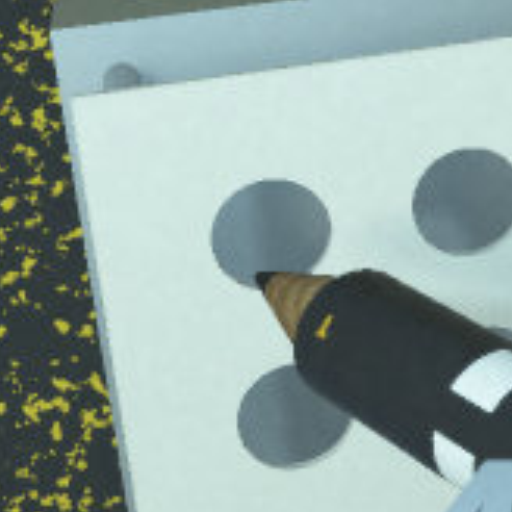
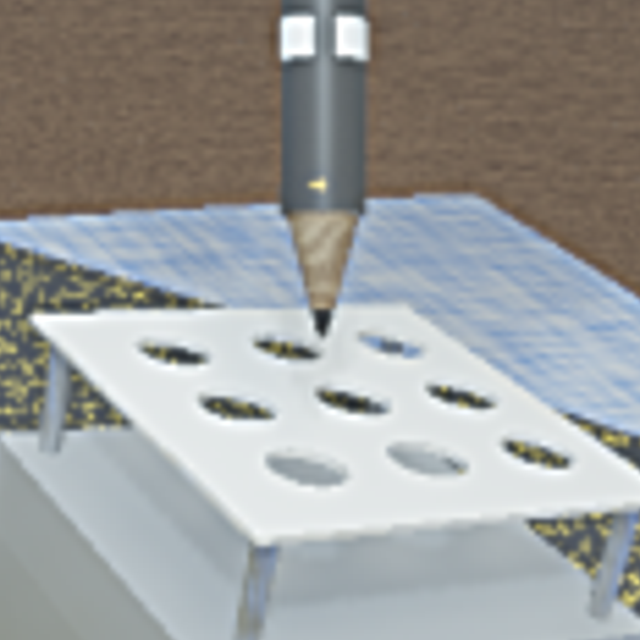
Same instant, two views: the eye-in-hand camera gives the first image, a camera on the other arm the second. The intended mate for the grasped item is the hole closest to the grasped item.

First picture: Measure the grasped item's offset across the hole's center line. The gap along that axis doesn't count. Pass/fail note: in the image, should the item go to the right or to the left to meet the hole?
To the right
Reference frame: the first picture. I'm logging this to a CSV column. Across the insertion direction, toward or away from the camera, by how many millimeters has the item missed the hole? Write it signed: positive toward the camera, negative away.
5
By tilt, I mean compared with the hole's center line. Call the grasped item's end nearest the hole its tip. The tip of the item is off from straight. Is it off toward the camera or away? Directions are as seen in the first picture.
toward
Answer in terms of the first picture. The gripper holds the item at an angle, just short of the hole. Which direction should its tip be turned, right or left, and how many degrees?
Right, 23.3 degrees
